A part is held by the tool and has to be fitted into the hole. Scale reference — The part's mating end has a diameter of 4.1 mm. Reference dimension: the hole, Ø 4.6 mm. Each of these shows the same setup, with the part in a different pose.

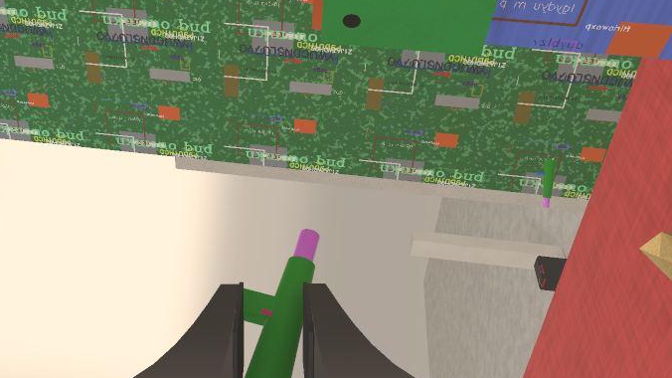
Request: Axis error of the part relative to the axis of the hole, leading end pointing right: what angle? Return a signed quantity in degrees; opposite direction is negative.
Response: +8.3

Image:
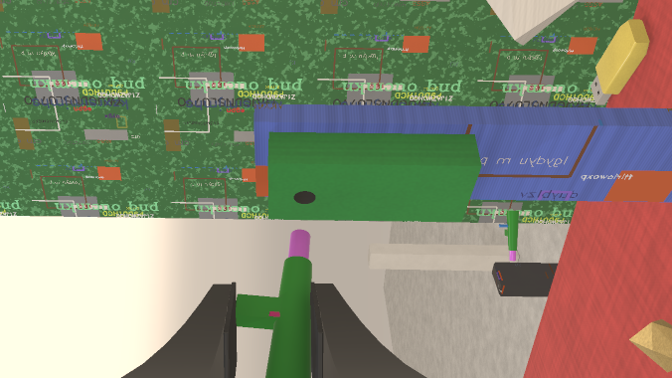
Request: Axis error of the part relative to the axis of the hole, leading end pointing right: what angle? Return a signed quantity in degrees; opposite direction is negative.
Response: +4.4

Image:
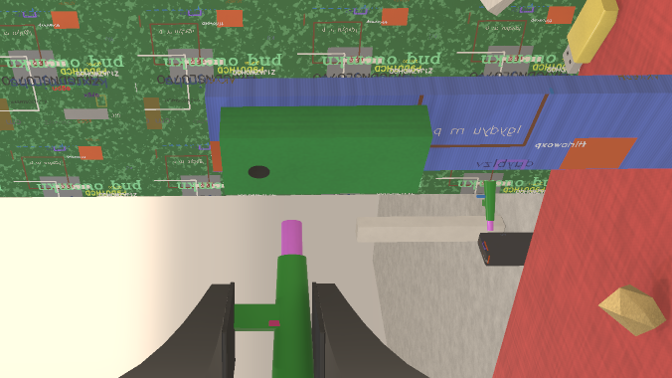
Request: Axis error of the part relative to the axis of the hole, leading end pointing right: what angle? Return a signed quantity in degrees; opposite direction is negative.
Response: +0.6

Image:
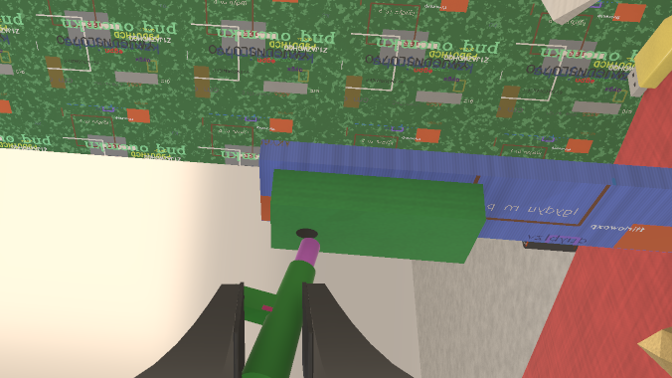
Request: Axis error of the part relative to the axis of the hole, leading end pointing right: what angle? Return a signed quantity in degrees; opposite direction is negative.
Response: +11.5

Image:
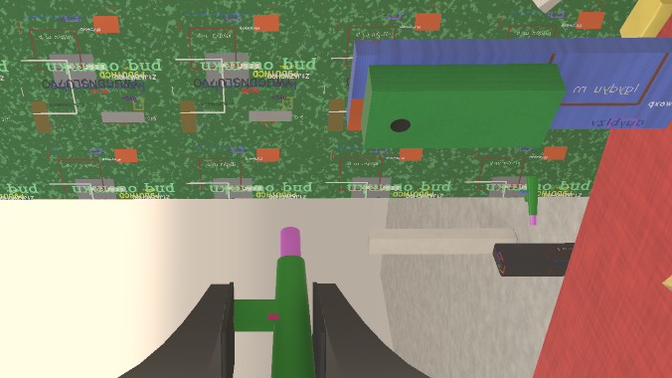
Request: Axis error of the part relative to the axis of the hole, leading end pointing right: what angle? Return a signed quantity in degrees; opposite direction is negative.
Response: 0.0

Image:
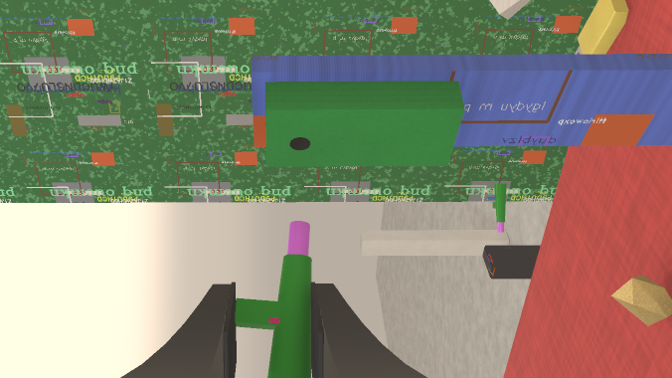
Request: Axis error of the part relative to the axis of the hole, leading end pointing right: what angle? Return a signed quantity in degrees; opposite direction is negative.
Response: +5.5

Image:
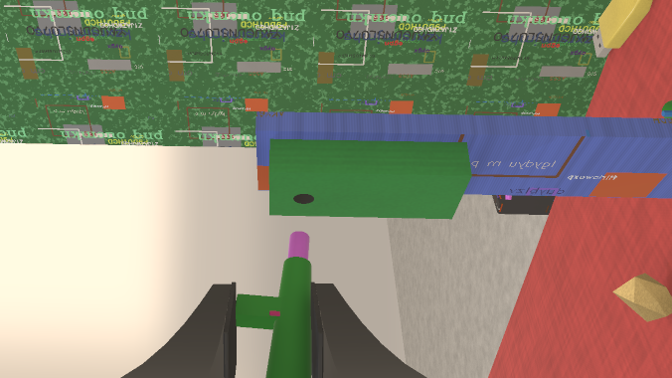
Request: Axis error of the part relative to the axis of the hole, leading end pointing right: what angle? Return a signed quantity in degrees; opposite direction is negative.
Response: +3.4

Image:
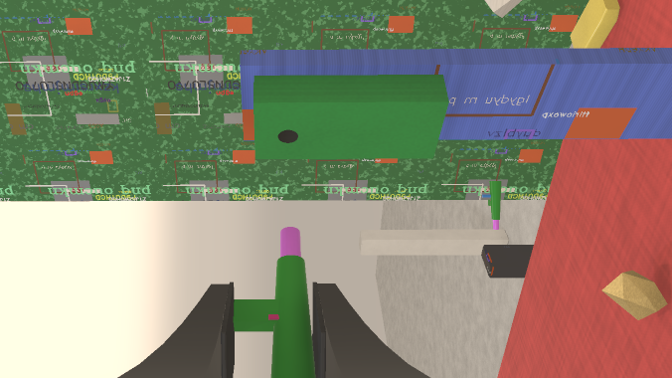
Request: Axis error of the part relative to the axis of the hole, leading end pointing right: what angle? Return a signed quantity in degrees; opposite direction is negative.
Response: 0.0
